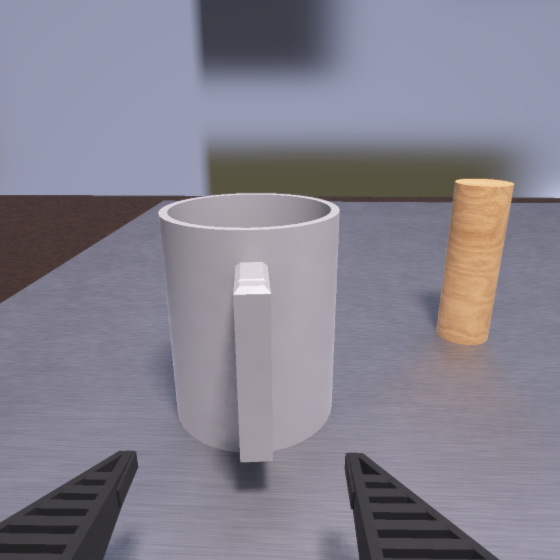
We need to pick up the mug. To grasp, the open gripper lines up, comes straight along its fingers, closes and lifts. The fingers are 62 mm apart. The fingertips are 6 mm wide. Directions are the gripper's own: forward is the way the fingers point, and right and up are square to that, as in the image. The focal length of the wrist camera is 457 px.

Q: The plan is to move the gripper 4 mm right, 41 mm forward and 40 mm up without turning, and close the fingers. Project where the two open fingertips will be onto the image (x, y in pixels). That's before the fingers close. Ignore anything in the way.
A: (171, 285) and (347, 285)

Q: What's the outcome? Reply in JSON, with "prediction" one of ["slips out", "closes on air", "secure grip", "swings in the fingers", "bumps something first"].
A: {"prediction": "secure grip"}

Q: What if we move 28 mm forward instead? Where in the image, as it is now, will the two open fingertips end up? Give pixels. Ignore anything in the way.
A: (162, 403) and (335, 404)

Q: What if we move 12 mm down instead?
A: (142, 491) and (343, 493)
